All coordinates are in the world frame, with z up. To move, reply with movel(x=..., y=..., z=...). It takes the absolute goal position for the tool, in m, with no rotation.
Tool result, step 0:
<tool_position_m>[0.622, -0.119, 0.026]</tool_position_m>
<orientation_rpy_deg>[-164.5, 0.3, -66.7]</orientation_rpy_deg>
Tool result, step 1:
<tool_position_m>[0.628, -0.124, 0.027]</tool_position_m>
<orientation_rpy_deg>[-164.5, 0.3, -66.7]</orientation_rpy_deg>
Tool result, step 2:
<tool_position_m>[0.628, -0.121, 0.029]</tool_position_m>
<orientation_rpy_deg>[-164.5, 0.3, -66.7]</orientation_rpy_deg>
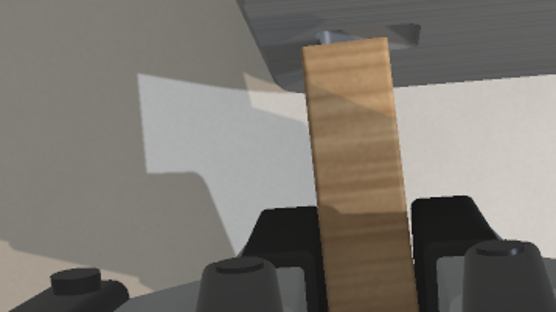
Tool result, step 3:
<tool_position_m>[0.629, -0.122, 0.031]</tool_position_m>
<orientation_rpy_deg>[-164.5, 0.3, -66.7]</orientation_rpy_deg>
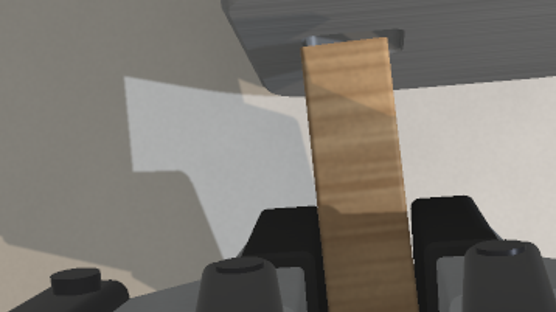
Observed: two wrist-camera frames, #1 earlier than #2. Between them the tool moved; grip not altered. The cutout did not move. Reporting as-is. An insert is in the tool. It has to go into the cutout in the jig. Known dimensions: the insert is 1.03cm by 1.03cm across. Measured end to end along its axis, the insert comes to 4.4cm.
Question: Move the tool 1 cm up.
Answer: movel(x=0.629, y=-0.122, z=0.041)
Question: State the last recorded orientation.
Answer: [-164.5, 0.3, -66.7]
